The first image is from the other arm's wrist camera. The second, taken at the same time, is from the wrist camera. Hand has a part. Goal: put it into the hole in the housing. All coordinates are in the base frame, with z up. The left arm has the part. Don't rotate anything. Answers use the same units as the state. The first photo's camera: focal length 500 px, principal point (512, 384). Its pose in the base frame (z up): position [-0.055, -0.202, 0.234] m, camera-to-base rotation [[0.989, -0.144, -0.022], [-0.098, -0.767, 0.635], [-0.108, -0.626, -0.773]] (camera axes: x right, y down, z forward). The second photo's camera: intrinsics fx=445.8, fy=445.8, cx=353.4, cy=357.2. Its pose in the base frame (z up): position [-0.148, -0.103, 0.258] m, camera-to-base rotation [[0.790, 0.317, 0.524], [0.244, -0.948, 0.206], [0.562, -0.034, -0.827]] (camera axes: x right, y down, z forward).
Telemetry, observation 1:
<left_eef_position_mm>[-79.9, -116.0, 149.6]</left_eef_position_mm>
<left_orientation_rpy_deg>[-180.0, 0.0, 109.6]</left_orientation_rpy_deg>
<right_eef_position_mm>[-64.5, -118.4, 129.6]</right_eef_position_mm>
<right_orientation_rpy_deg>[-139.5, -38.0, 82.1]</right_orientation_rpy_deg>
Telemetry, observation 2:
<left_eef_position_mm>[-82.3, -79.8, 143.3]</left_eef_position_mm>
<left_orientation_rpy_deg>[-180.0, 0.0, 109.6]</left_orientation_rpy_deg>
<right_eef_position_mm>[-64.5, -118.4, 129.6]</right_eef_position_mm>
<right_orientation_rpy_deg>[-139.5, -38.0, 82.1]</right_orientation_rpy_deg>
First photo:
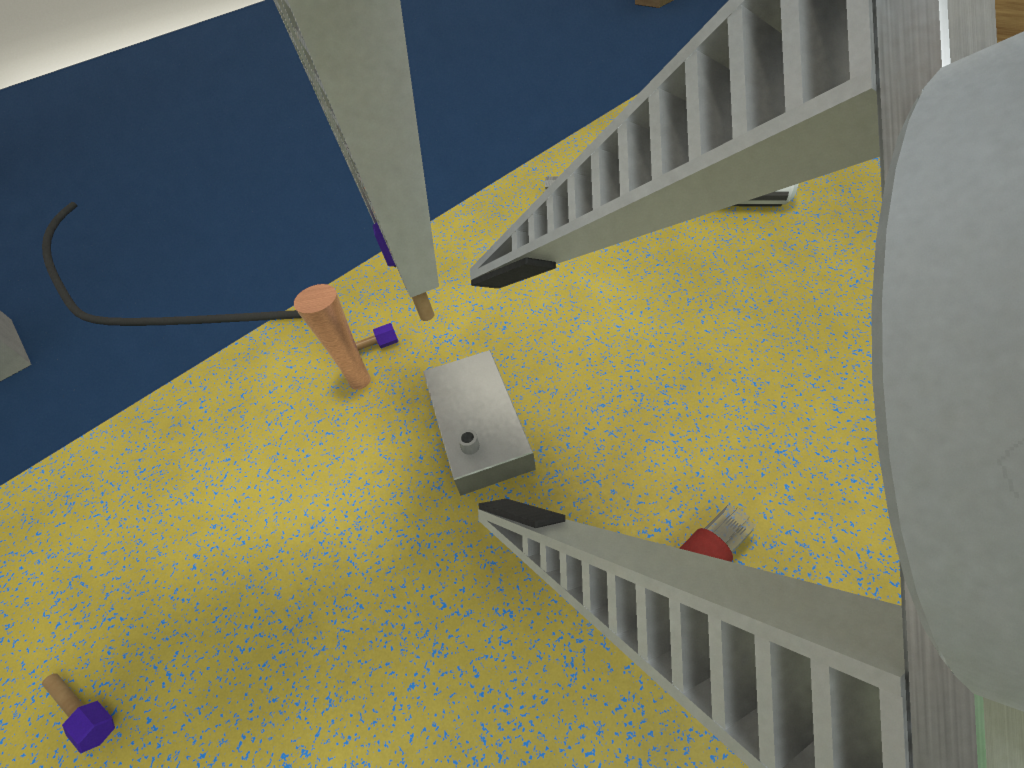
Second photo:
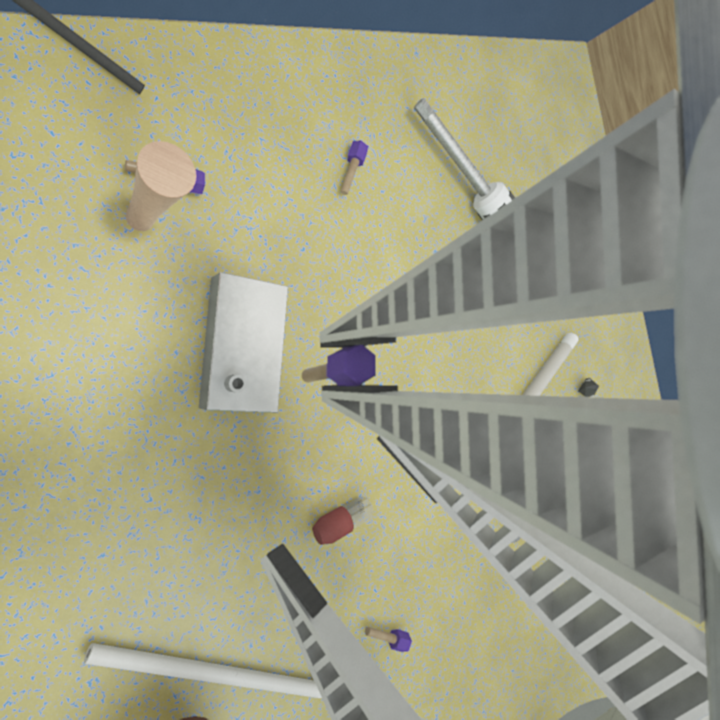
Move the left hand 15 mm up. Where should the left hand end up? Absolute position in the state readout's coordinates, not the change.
[-82.3, -79.8, 158.3]
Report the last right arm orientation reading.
[-139.5, -38.0, 82.1]
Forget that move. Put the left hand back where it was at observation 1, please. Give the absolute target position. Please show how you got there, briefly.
Now at [-82.3, -79.8, 143.3]
Move by [2.4, -36.2, 6.3]
x: -82.3 + 2.4 = -79.9
y: -79.8 - 36.2 = -116.0
z: 143.3 + 6.3 = 149.6
Answer: [-79.9, -116.0, 149.6]
